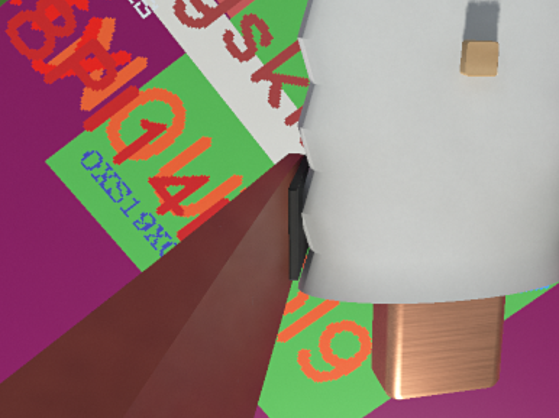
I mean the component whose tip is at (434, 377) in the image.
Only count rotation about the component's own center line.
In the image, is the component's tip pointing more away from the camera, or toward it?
away
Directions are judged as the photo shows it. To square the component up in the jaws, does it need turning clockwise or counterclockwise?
clockwise
